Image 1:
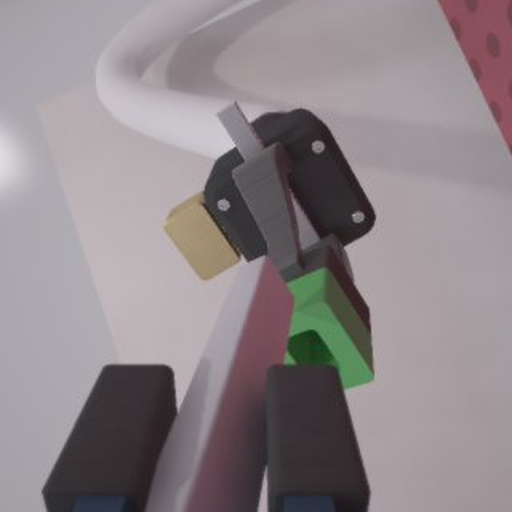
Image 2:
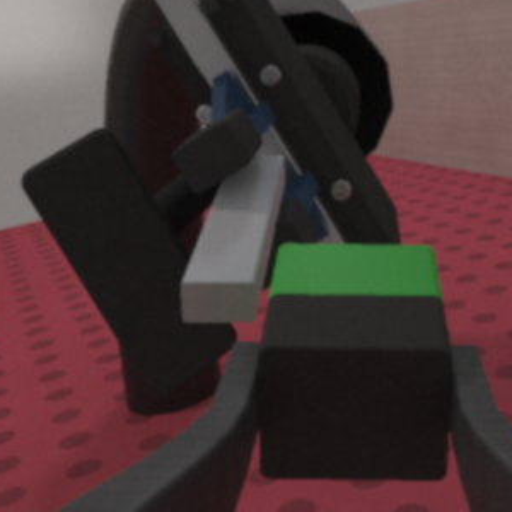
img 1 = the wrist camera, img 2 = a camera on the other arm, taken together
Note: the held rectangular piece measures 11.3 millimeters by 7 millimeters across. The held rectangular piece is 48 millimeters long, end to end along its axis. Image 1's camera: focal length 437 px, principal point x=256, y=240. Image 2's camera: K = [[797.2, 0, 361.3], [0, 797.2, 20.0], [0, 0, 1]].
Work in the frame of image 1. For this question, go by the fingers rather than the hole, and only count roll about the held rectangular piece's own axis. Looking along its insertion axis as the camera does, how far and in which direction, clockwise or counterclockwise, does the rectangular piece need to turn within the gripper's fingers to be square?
It needs to turn 32° clockwise in the fingers.
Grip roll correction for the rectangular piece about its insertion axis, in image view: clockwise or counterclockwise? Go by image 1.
clockwise
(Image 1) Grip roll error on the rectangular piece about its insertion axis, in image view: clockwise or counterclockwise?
counterclockwise
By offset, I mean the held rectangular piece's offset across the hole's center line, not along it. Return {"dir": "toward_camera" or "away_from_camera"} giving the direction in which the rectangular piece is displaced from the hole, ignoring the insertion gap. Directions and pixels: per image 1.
{"dir": "toward_camera"}
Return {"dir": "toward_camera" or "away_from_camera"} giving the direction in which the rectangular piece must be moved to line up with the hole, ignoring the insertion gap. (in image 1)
{"dir": "away_from_camera"}
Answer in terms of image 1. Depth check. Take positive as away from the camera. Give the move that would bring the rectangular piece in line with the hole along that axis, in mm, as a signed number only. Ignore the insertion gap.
+17.9
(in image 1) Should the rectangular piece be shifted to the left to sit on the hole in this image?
No
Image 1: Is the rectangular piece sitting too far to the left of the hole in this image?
Yes
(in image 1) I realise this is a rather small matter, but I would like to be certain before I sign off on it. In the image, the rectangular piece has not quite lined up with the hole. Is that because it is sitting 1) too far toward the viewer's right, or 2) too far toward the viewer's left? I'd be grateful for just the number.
2
